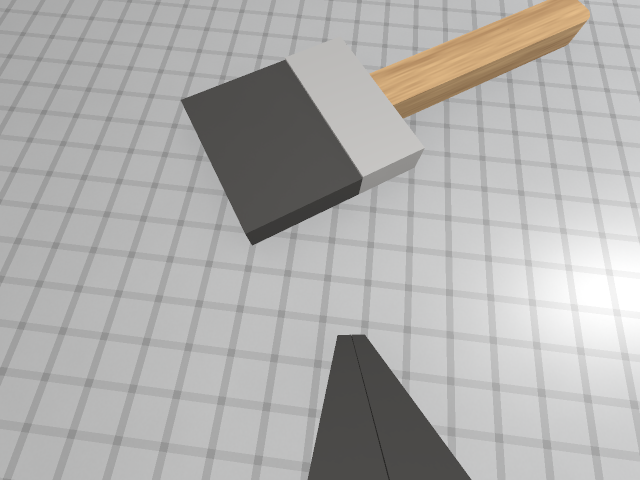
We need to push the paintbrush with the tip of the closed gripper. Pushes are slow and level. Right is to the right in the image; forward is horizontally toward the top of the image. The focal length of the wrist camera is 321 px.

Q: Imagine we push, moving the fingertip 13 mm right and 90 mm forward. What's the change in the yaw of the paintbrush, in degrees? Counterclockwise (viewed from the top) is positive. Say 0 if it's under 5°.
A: 0

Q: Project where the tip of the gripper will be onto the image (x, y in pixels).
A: (375, 115)

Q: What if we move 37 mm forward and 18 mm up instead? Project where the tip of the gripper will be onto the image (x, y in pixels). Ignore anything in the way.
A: (352, 220)
